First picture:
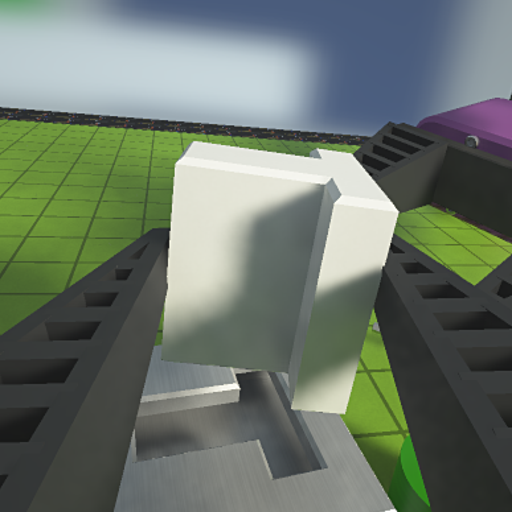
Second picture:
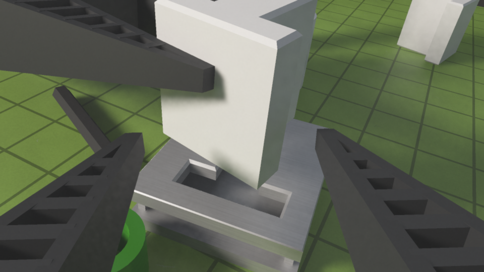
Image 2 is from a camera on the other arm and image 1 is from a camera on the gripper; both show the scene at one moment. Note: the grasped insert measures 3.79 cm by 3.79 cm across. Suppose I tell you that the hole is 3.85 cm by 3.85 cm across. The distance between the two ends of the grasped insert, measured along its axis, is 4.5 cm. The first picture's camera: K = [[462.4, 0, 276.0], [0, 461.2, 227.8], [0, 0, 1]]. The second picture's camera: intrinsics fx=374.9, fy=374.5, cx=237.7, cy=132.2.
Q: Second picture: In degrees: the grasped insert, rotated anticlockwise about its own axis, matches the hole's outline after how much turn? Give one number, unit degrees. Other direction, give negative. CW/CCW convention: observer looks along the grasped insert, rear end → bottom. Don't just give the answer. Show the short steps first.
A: Across its bottom, its midline runs from [204, 113] to [288, 157]
Matched to the hole, that would run from [196, 120] to [294, 149]
So it's rolled about 17° clockwise
=> 17
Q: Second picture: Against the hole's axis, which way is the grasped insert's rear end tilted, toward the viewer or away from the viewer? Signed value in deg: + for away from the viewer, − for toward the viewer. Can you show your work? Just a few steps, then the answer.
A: Bottom at [244, 134]
30 mm back along its center line: [252, 52]
If it were straight, that would be at [253, 51]
The difference has a component of 1.4 px toward the viewer
At about 1.41 px/mm, that's 1.4 / 1.41 = 1.0 mm
Its rear end leans asin(1.0 / 30) = 2° that way, so its bottom points away from the viewer
=> -2
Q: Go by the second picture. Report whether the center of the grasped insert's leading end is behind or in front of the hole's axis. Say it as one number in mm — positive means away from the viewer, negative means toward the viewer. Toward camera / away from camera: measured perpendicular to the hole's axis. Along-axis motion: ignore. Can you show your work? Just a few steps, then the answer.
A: The second picture: bottom at [244, 134], hole at [245, 163]
The first picture: bottom at [250, 349], hole at [217, 414]
Let g be the gap along the axis, d the offset away from the second picture's camera, and s the offset to the right in the second picture
s ≈ -1.7 mm
In the second picture it looks 9.9 mm out along the axis: 0.76 g + 0.65 d + 0.01 s = 9.9
In the first picture it looks 14.2 mm out along the axis: 0.71 g - 0.37 d + 0.6 s = 14.2
Solving: g = 18.3 mm, d = -6.1 mm
=> -6.1
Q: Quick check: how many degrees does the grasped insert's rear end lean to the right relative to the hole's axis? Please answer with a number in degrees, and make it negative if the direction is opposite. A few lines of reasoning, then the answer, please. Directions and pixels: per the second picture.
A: Bottom at [244, 134]
30 mm back along its center line: [252, 52]
If it were straight, that would be at [253, 51]
The difference has a component of 1.0 px to the left
At about 3.45 px/mm, that's 1.0 / 3.45 = 0.3 mm
Its rear end leans asin(0.3 / 30) = 1° that way, so its bottom points to the right
=> -1
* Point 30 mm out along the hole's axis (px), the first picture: [227, 308]
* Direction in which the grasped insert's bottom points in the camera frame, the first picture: [-0.15, 0.92, 0.37]
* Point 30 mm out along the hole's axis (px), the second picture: [253, 95]
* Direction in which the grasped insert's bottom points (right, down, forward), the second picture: [-0.07, 0.79, 0.61]
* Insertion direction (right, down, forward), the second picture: [-0.08, 0.81, 0.59]
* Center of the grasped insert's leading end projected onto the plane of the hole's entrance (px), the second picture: [239, 173]
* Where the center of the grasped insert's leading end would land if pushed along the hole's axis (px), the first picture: [242, 409]
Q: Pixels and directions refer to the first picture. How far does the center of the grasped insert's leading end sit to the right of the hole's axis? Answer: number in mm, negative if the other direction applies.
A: 6.0
